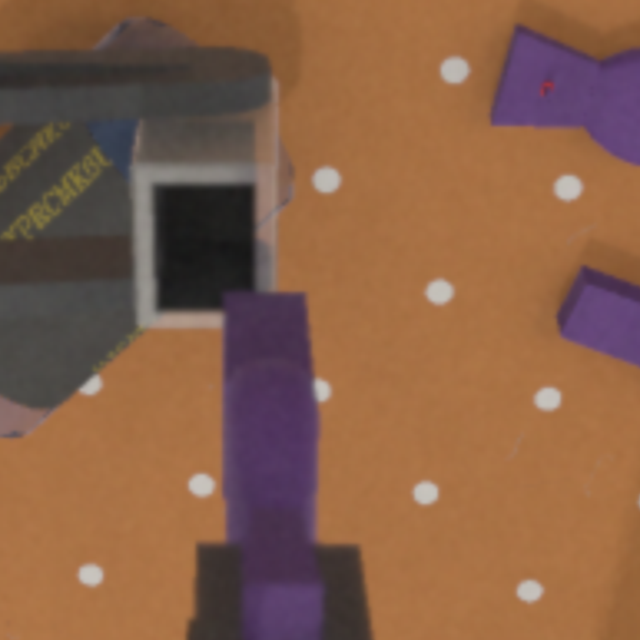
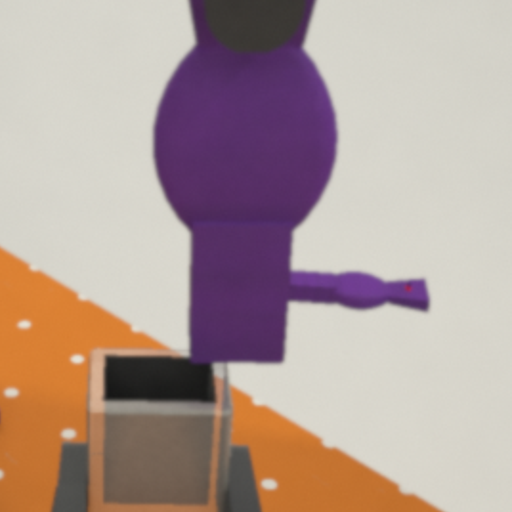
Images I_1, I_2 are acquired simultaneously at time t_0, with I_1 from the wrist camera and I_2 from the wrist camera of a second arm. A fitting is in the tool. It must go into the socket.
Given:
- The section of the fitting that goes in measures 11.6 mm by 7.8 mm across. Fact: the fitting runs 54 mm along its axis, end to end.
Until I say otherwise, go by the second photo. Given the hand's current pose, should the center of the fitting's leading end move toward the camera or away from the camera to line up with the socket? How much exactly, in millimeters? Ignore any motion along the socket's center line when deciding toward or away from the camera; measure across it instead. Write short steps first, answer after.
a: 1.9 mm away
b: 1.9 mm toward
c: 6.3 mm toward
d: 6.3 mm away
The second photo: leading end at (235, 347), socket at (158, 378)
The first photo: leading end at (263, 344), socket at (204, 248)
Let g be the gap along the axis, d the offset away from the second photo's camera, and s the offset to the right in the second photo
s ≈ 9.1 mm
In the second photo it looks 4.2 mm out along the axis: 0.82 g + 0.57 d - 0.02 s = 4.2
In the first photo it looks 6.3 mm across the axis (right is positive): 1.0 d = 6.3
Solving: g = 1.0 mm, d = 6.3 mm
Answer: c
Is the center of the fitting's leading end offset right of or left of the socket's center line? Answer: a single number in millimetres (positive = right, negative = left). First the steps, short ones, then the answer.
Leading end at (235, 347), socket at (158, 378)
Gap along the axis ≈ 1.0 mm
Pushed straight in, it lands at (234, 354)
Its miss has a component of 74.0 px right
Scale that way ≈ 8.1 px/mm
Offset = 74.0 / 8.1 = 9.1 mm
Answer: 9.1
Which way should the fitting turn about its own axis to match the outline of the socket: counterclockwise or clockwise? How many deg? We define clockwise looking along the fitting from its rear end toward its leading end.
1 deg counterclockwise
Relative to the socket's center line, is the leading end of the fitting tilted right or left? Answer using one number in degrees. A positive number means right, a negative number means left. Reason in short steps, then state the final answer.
Leading end at (235, 347)
30 mm back along its center line: (245, 122)
If it were straight, that would be at (252, 124)
The difference has a component of 7.2 px left
At about 8.88 px/mm, that's 7.2 / 8.88 = 0.8 mm
Its rear end leans asin(0.8 / 30) = 2° that way, so its leading end points right
Answer: 2
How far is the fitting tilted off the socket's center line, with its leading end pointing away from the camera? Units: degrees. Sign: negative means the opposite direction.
-1
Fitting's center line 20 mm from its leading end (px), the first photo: (268, 448)
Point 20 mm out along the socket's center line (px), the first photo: (197, 348)
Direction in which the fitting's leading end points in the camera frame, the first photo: [-0.01, -0.38, 0.92]
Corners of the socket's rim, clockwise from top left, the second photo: (105, 355), (210, 357), (215, 401), (104, 399)
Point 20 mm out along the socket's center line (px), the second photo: (164, 232)
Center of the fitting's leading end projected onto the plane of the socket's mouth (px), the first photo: (263, 339)
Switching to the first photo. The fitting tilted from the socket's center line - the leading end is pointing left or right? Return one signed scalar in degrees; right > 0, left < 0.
-2
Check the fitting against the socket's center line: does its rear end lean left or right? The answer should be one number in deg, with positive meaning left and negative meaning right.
-2
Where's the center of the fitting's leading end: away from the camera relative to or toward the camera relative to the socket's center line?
Away
